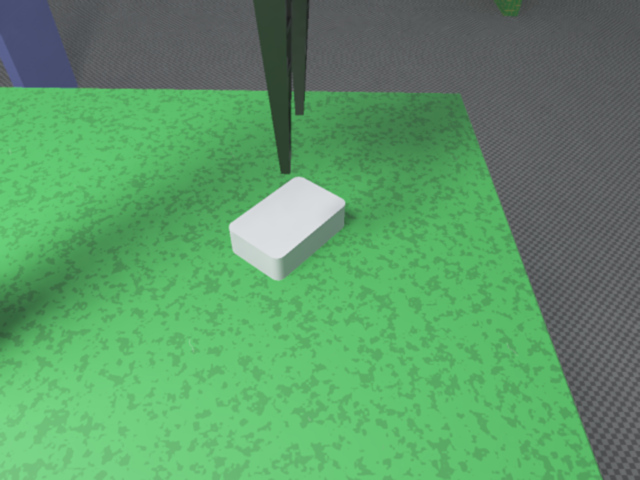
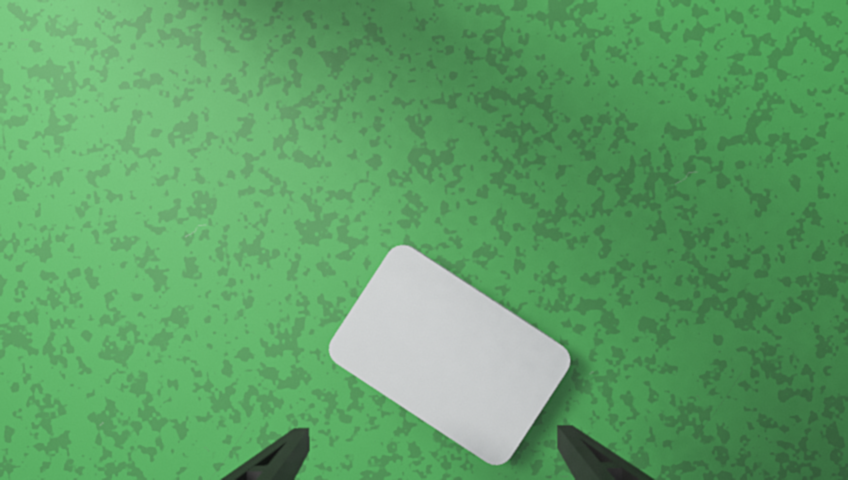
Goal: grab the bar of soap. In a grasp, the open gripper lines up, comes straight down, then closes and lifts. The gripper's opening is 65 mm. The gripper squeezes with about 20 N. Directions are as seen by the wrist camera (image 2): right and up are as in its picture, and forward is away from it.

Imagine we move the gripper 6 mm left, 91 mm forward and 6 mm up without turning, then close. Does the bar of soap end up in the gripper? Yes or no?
No

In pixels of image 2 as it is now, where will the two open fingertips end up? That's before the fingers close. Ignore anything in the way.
[339, 347] and [490, 346]
